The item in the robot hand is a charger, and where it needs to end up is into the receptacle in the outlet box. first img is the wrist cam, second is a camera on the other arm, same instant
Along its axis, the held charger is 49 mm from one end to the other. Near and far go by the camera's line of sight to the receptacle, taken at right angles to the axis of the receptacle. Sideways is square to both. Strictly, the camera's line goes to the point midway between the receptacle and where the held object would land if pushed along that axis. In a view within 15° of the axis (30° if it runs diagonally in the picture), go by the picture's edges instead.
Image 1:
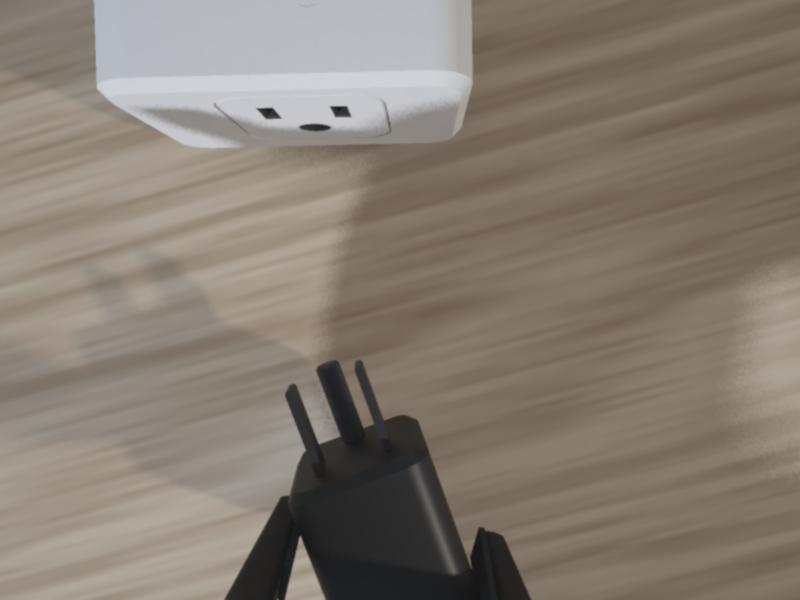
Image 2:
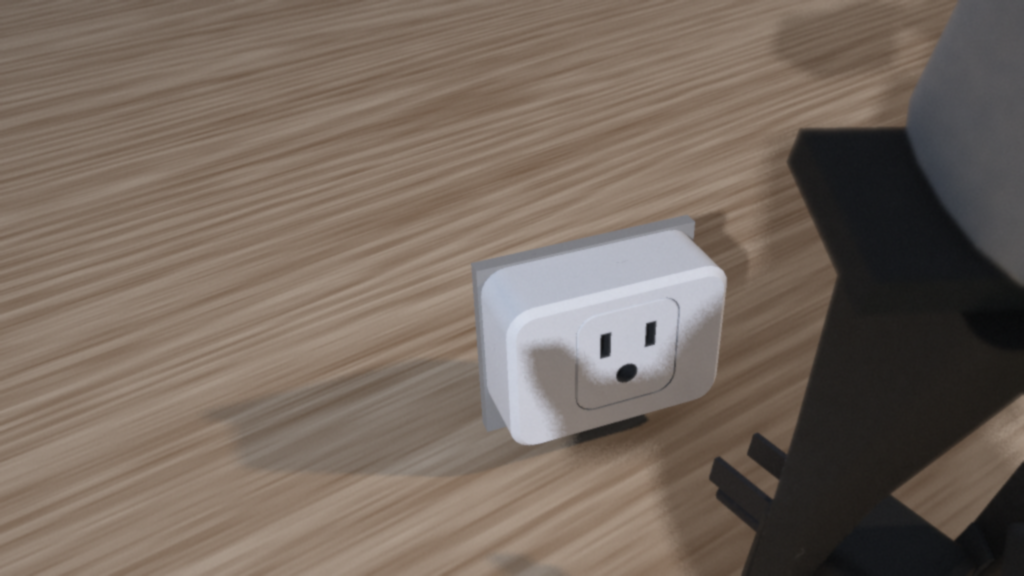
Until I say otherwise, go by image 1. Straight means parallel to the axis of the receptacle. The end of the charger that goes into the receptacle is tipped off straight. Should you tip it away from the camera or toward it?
away
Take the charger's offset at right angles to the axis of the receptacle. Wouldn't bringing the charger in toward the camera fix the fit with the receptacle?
No
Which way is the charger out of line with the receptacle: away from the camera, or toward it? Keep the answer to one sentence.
It is out of line toward the camera.
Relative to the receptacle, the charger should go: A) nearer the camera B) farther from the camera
B
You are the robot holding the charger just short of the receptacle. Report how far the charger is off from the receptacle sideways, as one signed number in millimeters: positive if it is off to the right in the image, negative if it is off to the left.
+2 mm
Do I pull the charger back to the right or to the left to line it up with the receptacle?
left
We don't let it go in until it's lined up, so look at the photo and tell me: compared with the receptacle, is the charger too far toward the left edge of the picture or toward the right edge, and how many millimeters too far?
Toward the right edge, 2 mm
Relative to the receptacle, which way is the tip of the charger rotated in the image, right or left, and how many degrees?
Left, 19 degrees
